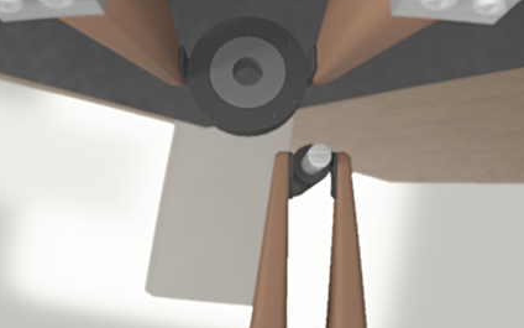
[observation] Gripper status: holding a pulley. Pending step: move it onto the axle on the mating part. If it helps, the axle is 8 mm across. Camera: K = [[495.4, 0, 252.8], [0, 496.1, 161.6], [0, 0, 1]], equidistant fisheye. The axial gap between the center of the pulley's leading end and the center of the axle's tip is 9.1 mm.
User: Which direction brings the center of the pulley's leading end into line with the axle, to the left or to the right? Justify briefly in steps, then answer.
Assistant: Leading end at (247, 81), axle at (319, 155)
Gap along the axis ≈ 9.1 mm
Pushed straight on, it lands at (247, 89)
Its miss has a component of 71.4 px to the left
Scale that way ≈ 2.91 px/mm
Offset = 71.4 / 2.91 = 24.5 mm
Final answer: right
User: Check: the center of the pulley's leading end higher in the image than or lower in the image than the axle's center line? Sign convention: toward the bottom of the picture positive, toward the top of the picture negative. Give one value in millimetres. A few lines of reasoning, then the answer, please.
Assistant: Leading end at (247, 81), axle at (319, 155)
Gap along the axis ≈ 9.1 mm
Pushed straight on, it lands at (247, 89)
Its miss has a component of 66.1 px toward the top of the picture
Scale that way ≈ 2.85 px/mm
Offset = 66.1 / 2.85 = 23.2 mm
Final answer: -23.2
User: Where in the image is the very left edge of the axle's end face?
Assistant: (308, 155)
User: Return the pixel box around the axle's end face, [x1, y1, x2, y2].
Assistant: [308, 144, 330, 167]
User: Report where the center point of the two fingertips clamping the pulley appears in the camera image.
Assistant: (247, 75)
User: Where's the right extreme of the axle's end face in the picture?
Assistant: (331, 155)
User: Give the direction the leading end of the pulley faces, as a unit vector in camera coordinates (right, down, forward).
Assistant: [-0.01, 0.14, 0.99]
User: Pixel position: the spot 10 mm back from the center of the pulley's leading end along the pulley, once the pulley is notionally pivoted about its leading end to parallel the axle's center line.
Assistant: (247, 71)
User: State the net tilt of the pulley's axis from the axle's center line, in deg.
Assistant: 0 deg
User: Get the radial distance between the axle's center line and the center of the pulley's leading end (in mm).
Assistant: 33.8 mm
